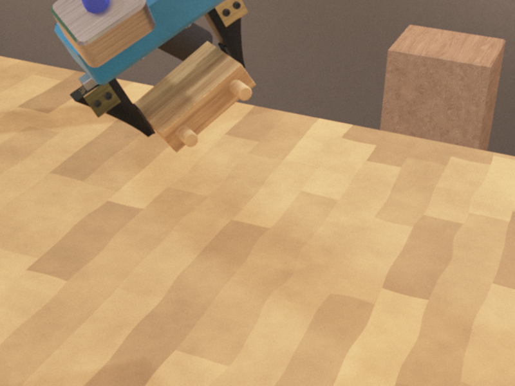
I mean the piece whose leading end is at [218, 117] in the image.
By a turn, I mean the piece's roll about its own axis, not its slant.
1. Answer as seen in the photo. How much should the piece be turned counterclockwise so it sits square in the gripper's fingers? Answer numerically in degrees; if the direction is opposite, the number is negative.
-5.5
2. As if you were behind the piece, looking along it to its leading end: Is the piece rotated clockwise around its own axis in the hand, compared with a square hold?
Yes
